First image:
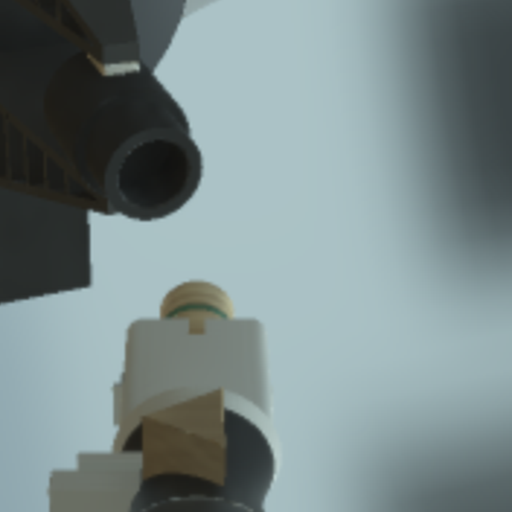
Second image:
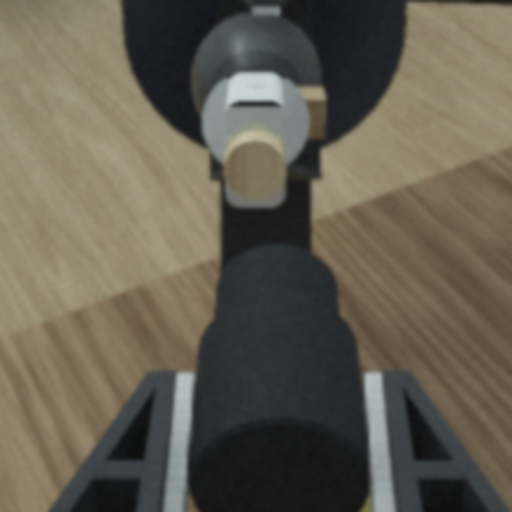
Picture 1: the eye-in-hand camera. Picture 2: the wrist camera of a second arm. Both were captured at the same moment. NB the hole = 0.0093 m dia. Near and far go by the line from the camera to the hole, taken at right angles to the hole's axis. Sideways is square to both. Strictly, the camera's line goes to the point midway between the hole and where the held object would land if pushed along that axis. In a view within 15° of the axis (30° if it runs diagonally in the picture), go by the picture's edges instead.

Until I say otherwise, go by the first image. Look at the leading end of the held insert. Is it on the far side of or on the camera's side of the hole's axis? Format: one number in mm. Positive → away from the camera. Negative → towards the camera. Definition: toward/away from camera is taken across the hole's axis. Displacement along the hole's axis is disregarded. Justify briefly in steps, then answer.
The first image: tip at [196, 310], hole at [154, 174]
The second image: tip at [255, 169], hole at [276, 293]
Let g be the gap along the axis, d the offset away from the first image's camera, and s the offset to the right in the first image
s ≈ -5.0 mm
In the first image it looks 14.7 mm out along the axis: 0.55 g + 0.84 d + 0.02 s = 14.7
In the second image it looks -2.5 mm across the axis (right is positive): -0.87 d + 0.5 s = -2.5
Solving: g = 26.9 mm, d = 0.0 mm
Answer: 0.0

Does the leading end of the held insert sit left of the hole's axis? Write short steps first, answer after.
Tip at [196, 310], hole at [154, 174]
Gap along the axis ≈ 27.1 mm
Pushed straight in, it lands at [121, 197]
Its miss has a component of 40.0 px left
Scale that way ≈ 8.04 px/mm
Offset = 40.0 / 8.04 = 5.0 mm
Answer: yes

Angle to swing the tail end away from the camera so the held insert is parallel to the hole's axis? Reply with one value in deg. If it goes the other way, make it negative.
10

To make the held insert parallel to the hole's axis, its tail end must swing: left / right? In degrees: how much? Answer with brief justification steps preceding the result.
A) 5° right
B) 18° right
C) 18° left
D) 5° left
Tip at [196, 310]
30 mm back along its center line: [196, 495]
If it were straight, that would be at [309, 480]
The difference has a component of 100.9 px left
At about 11.07 px/mm, that's 100.9 / 11.07 = 9.1 mm
Its tail end leans asin(9.1 / 30) = 18° that way, so its tip points right
Answer: B
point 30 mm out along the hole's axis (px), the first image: [243, 297]
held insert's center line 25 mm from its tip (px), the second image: [255, 120]
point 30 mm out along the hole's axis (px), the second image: [274, 128]
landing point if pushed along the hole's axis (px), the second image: [253, 324]

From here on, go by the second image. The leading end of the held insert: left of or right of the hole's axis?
left

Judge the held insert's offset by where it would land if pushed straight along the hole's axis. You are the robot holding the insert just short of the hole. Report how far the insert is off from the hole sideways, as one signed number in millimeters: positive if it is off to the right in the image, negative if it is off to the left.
-2.5 mm
